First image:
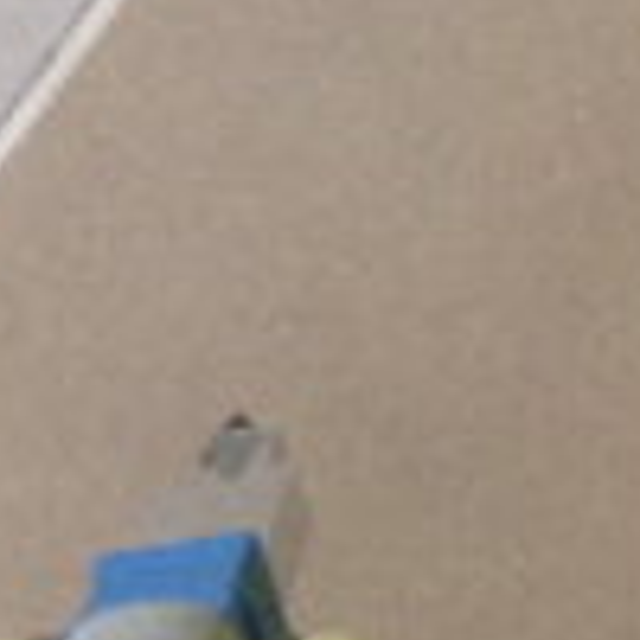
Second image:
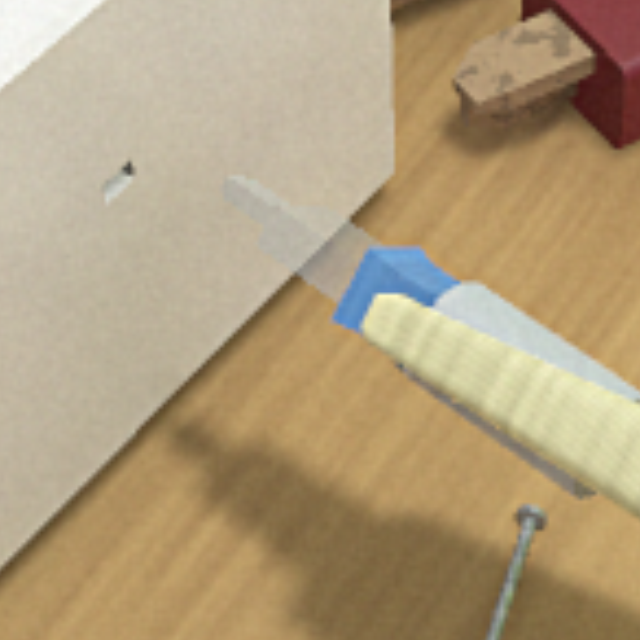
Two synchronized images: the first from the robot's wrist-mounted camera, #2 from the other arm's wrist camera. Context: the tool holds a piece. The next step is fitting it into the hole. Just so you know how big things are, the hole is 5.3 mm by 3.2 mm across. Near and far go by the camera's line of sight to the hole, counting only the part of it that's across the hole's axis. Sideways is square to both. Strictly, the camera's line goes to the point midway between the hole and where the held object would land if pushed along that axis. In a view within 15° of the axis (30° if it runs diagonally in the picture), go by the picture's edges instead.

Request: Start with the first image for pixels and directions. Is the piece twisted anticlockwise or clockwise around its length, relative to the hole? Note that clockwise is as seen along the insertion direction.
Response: clockwise
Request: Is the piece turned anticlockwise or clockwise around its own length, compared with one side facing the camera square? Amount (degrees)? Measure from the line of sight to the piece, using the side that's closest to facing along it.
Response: Can't tell exactly from this view: somewhere between 10° anticlockwise and 38° anticlockwise. A closer look or another angle would help.
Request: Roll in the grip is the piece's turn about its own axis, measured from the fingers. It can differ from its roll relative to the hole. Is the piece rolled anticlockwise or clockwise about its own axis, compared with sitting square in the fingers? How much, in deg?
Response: Hard to tell from this view: probably between 0° and 28° anticlockwise. A closer look or another angle would help.
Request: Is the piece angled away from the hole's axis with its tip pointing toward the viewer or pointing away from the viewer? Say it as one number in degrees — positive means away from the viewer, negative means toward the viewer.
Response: -6
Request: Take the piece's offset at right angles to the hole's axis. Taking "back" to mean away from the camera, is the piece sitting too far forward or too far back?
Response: too far forward
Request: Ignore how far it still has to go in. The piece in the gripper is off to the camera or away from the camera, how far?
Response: To the camera, 7 mm.
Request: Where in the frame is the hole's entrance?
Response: (234, 448)
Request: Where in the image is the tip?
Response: (256, 436)
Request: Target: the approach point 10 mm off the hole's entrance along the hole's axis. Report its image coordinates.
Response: (211, 501)
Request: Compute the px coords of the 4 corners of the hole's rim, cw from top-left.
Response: (236, 412), (270, 436), (232, 484), (198, 460)
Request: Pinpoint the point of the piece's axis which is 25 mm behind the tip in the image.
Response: (188, 617)
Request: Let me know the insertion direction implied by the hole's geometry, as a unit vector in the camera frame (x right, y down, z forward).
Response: [0.00, -0.34, 0.94]
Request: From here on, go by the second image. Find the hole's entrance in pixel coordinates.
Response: (118, 182)
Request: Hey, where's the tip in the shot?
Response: (229, 182)
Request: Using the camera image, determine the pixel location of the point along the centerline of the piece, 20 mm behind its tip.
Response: (355, 269)
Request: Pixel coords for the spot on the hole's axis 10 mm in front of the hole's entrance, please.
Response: (183, 217)
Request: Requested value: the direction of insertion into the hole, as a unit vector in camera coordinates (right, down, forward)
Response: [-0.78, -0.42, 0.46]
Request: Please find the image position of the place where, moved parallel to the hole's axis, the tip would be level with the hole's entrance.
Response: (156, 143)
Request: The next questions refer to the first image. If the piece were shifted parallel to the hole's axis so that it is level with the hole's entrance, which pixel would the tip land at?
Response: (280, 379)
